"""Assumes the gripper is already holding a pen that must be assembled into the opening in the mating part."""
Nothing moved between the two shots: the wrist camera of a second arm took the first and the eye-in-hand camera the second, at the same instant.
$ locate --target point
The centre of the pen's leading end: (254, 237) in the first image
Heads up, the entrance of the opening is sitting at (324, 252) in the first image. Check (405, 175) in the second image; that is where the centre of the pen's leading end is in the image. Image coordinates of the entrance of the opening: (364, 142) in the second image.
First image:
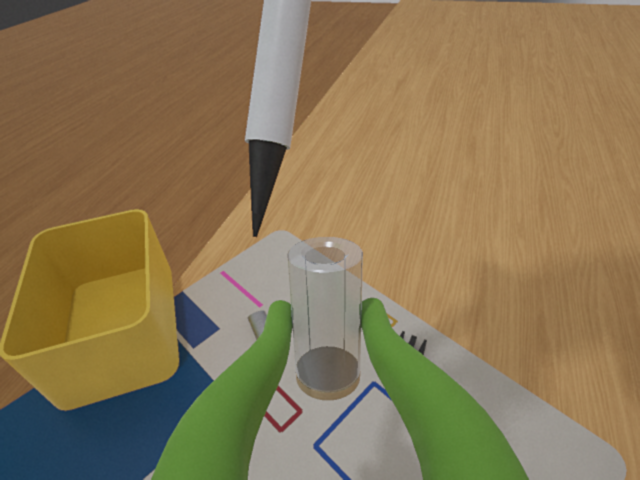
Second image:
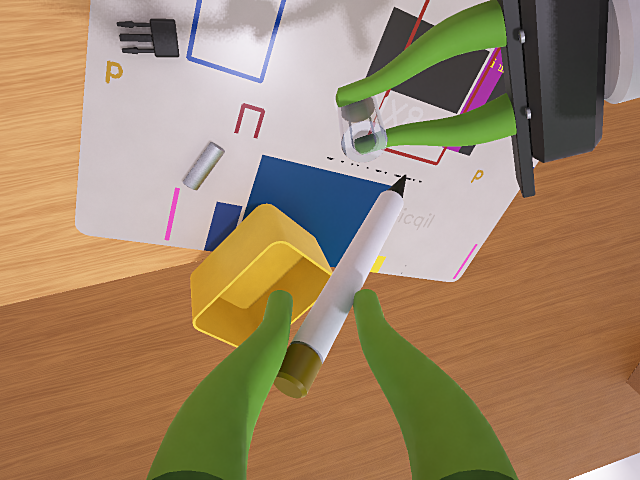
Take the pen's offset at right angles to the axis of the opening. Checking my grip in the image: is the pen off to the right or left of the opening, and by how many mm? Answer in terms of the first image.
Left, 17.9 mm

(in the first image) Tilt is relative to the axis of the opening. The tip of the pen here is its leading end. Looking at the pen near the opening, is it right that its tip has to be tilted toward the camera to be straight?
No

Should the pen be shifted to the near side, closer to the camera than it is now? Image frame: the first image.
No

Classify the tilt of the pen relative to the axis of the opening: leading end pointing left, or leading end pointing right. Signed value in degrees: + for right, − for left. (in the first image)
-11.8

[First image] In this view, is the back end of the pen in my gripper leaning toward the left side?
No
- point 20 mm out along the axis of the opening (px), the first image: (323, 183)
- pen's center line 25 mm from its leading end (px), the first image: (269, 133)
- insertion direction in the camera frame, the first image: [0.04, 0.90, 0.44]
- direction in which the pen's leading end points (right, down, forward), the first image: [-0.14, 0.99, 0.05]
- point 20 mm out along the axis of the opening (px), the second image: (368, 165)
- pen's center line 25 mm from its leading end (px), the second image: (388, 205)
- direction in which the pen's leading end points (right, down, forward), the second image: [0.44, -0.61, 0.66]
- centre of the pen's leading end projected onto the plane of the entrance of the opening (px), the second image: (401, 162)
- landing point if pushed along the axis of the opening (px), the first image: (259, 277)

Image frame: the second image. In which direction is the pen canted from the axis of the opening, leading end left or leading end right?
right

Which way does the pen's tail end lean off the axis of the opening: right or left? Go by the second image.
left
